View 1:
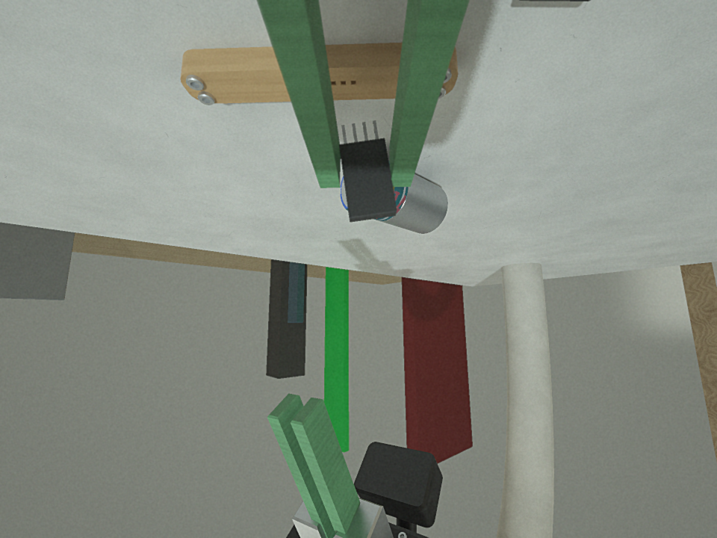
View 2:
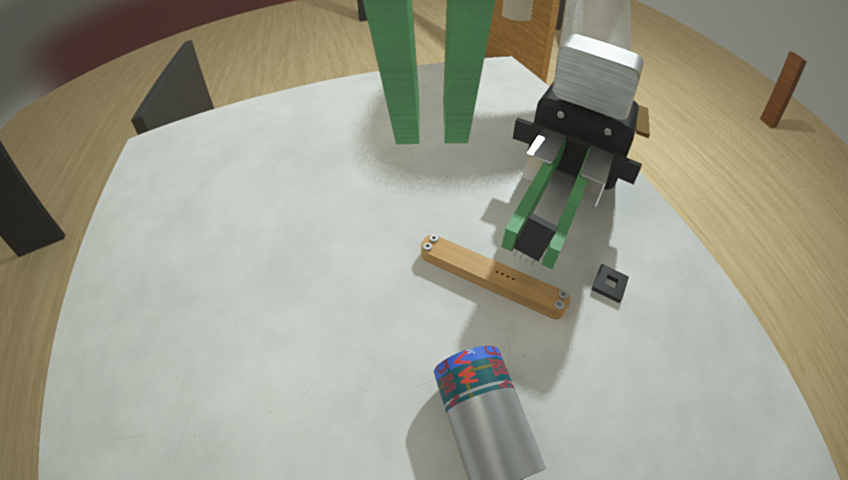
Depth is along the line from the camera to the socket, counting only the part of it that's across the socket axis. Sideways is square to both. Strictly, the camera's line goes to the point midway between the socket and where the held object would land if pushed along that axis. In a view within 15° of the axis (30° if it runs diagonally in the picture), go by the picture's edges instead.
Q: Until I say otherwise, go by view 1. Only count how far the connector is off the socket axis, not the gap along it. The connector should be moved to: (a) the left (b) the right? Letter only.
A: a
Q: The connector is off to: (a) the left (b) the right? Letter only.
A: b
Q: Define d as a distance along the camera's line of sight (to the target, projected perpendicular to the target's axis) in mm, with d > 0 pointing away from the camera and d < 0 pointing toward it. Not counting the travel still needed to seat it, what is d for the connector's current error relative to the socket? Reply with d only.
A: -2
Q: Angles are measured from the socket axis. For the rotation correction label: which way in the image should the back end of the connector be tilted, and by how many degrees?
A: Left, 8°
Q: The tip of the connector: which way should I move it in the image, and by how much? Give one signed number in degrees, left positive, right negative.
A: -8°
